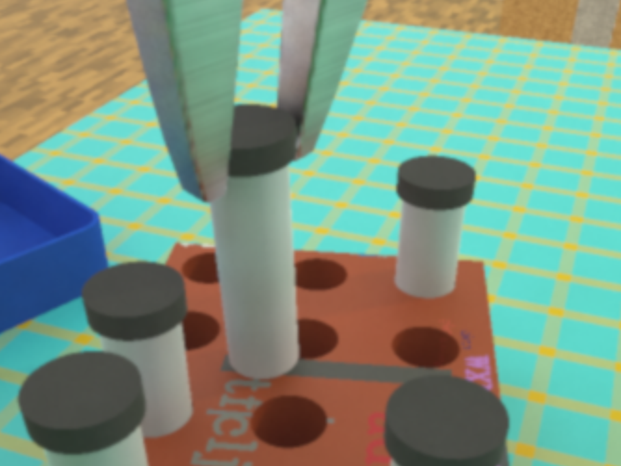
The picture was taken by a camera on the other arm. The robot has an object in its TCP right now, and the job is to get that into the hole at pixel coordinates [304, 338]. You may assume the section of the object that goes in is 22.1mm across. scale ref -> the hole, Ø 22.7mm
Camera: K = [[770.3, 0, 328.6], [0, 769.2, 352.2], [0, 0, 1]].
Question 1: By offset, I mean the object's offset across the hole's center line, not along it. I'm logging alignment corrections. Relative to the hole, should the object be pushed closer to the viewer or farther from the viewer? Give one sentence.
It should be pushed farther from the viewer.
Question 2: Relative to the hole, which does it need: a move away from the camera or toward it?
away
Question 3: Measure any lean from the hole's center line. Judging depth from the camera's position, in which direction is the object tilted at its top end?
Toward the camera's position
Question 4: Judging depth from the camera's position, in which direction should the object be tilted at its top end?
Away from the camera's position
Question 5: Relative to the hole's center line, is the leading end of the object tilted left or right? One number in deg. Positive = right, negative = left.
1.6
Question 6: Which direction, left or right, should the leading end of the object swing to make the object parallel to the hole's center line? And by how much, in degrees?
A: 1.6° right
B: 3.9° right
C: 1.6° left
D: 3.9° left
C
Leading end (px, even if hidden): [264, 357]
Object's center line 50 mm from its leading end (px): [252, 222]
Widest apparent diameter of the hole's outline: 68 px
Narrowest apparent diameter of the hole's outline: 41 px
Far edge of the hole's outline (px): [303, 318]
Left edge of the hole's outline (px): [271, 339]
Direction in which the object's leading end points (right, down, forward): [0.01, 0.76, 0.65]
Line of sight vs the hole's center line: 52.8°
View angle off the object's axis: 49.0°
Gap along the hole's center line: 1.7 mm
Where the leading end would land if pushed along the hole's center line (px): [264, 361]
